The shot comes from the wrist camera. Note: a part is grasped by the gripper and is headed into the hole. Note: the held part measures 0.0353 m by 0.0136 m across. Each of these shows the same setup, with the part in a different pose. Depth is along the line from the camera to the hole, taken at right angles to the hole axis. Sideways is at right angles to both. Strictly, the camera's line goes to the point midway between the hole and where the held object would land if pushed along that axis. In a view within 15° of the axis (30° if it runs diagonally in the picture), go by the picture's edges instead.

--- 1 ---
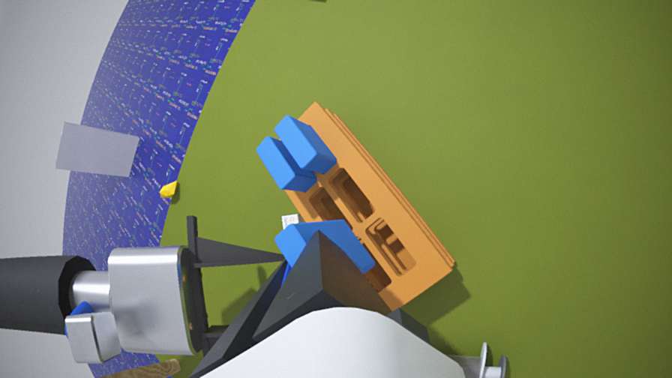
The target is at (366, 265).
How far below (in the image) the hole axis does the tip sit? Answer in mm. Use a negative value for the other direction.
-13.6
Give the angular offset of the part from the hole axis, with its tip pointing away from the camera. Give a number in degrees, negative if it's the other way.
0
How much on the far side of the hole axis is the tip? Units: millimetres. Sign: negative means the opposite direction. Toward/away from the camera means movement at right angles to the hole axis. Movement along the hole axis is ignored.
4.7
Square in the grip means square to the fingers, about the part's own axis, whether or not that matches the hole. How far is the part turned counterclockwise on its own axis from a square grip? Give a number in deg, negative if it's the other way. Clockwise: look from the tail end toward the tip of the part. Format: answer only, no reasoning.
0
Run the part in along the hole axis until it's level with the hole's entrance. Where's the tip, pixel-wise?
(352, 247)
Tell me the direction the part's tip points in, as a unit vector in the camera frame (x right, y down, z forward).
[0.42, 0.06, 0.90]

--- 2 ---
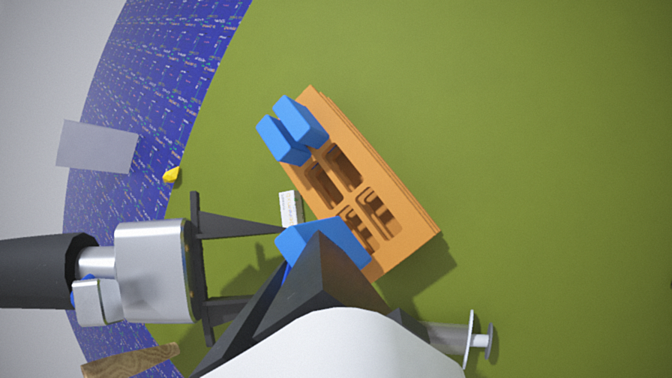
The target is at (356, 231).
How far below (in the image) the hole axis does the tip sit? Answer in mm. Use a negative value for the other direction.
6.1
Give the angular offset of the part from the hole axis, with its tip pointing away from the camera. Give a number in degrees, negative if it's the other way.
3
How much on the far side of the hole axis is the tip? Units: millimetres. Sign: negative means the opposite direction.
2.9
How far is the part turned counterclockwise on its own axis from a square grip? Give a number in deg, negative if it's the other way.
0
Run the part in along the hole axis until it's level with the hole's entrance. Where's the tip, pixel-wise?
(355, 241)
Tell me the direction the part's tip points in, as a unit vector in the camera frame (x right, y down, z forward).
[0.37, 0.01, 0.93]

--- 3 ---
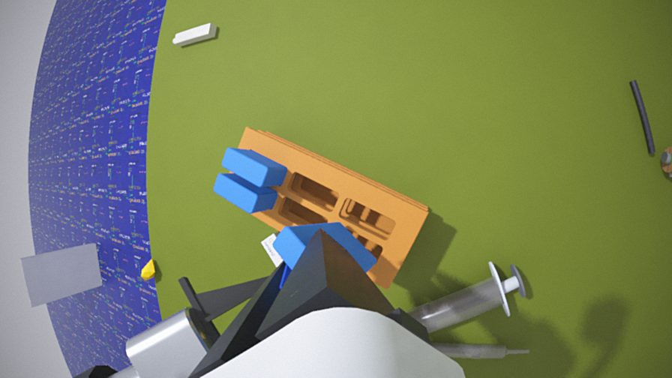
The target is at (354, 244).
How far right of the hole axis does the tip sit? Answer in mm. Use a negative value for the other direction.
0.1
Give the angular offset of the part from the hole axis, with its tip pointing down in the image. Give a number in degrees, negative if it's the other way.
6
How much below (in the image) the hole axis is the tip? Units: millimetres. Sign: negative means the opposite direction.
-0.1
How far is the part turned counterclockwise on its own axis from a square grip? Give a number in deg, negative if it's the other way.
9
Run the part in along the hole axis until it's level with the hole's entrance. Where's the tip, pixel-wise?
(354, 244)
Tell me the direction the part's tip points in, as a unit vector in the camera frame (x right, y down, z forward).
[0.42, 0.06, 0.90]

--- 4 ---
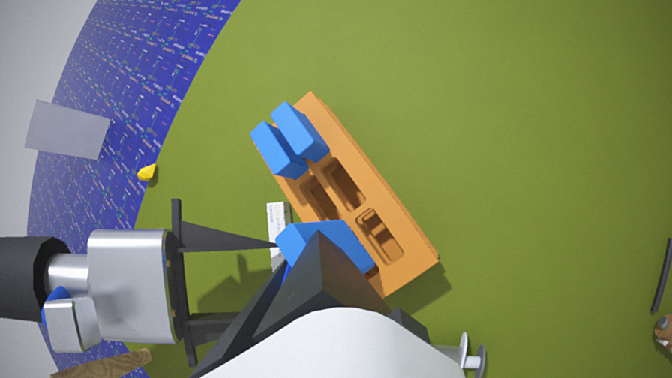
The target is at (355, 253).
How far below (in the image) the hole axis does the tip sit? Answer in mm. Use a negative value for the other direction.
-4.6
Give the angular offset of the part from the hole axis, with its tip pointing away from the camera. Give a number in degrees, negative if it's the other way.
-6
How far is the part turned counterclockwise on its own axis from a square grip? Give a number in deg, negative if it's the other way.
0
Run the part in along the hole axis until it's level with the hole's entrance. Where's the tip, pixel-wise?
(352, 246)
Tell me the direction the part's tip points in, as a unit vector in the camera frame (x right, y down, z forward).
[0.42, 0.06, 0.90]
